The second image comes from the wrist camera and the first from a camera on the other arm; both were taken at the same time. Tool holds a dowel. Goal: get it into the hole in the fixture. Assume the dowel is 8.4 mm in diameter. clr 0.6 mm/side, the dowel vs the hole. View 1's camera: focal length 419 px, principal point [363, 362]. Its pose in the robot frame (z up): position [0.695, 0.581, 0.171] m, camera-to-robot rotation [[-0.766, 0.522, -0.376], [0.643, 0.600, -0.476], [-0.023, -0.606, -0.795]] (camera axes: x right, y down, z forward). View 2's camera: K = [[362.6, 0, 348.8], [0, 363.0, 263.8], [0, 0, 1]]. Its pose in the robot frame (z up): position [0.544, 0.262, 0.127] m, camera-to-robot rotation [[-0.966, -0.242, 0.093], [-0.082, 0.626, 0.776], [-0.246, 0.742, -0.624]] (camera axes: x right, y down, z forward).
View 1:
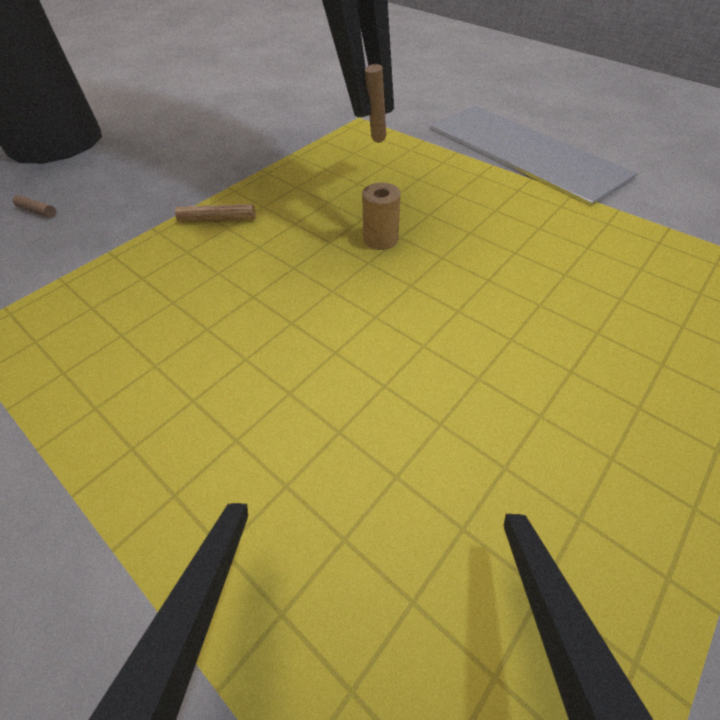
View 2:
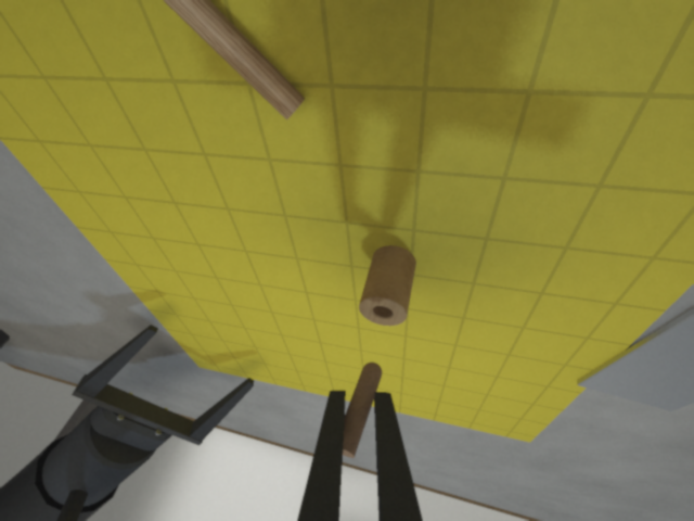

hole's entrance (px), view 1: [381, 192]
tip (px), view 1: [379, 141]
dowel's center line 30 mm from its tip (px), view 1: [374, 81]
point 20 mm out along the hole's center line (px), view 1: [381, 159]
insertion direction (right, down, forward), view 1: [0.02, 0.61, 0.79]
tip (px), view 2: [375, 363]
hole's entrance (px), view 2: [382, 312]
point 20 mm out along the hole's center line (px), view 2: [373, 350]
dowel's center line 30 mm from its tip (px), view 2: [349, 436]
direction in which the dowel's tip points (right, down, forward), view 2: [0.36, -0.71, 0.61]
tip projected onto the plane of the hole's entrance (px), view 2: [387, 309]
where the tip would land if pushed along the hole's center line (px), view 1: [378, 188]

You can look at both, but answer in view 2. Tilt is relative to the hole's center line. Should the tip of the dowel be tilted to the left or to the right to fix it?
The tip should be tilted to the left.

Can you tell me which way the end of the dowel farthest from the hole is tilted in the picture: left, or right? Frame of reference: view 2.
Left

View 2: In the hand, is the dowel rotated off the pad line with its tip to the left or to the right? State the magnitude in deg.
right, 19 degrees

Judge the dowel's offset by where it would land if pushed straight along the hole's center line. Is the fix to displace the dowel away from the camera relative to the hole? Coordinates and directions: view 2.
Yes

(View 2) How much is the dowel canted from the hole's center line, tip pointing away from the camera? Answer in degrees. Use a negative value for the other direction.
0
